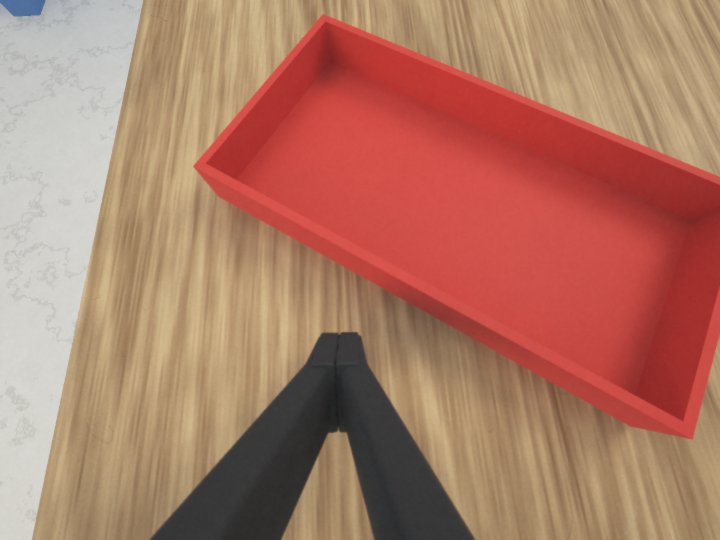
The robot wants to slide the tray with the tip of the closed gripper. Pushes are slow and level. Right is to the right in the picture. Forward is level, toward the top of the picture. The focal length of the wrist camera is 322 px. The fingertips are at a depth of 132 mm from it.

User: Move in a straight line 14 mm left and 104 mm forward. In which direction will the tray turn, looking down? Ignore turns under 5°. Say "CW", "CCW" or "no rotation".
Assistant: CW
